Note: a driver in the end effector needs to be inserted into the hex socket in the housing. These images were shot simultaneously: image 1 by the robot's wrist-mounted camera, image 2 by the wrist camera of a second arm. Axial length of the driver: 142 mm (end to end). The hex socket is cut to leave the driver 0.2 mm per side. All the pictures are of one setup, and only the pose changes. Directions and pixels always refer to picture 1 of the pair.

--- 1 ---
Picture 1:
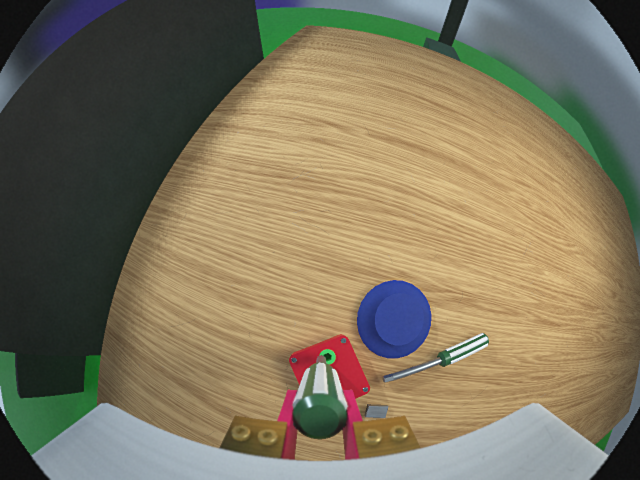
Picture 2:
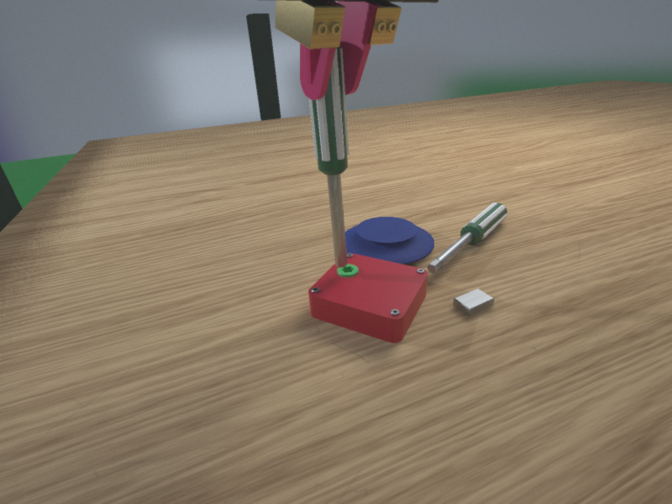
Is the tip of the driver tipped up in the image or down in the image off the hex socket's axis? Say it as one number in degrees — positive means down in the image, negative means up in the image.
1.4

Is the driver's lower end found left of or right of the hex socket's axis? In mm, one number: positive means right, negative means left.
-6.1

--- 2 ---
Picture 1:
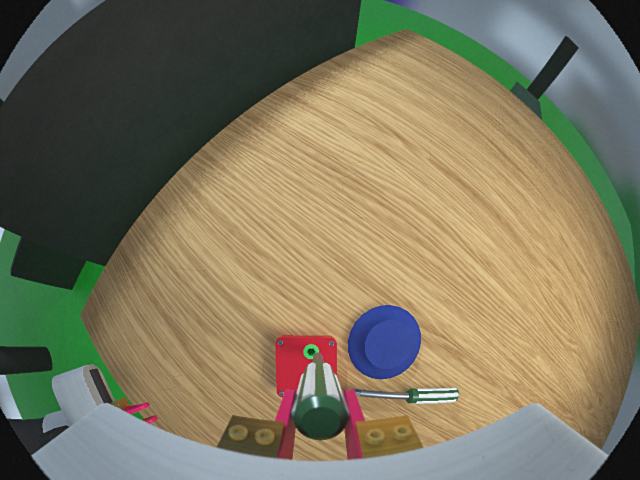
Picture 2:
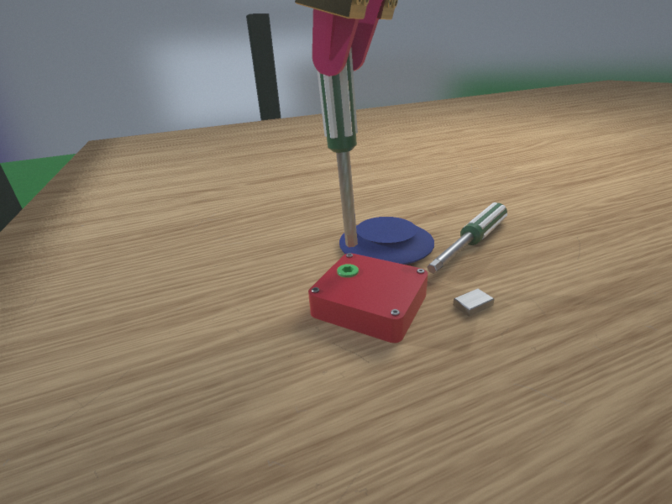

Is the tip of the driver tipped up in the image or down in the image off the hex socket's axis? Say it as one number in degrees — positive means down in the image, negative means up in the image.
3.4

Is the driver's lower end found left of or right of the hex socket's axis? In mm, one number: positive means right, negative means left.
6.7
